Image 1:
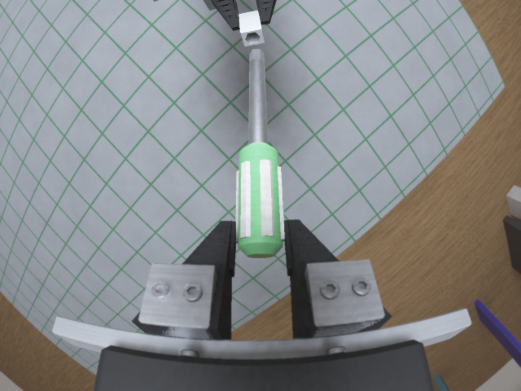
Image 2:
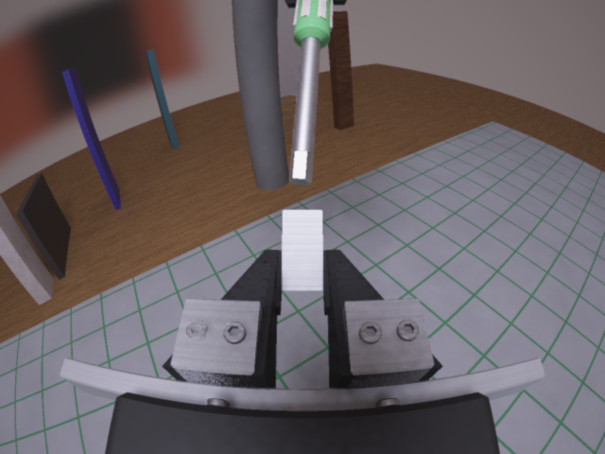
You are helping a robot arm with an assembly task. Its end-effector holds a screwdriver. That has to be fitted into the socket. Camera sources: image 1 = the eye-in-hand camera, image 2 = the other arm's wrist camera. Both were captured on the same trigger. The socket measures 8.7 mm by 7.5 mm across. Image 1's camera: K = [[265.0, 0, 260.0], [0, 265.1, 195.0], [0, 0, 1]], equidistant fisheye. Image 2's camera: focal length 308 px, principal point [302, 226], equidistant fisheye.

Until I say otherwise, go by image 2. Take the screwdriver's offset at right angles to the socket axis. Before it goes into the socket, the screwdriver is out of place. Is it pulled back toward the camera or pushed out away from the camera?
Pushed out
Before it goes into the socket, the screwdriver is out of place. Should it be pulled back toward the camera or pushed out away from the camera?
Pulled back
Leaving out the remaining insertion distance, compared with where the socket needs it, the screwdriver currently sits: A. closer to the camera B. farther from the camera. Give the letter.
B
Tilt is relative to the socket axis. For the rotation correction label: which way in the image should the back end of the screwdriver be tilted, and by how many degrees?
Left, 4.1°
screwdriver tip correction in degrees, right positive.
4.1
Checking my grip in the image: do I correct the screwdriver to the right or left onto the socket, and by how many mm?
Right, 0.8 mm
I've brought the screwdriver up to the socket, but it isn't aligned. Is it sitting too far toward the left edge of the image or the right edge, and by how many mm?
The left edge, 0.8 mm
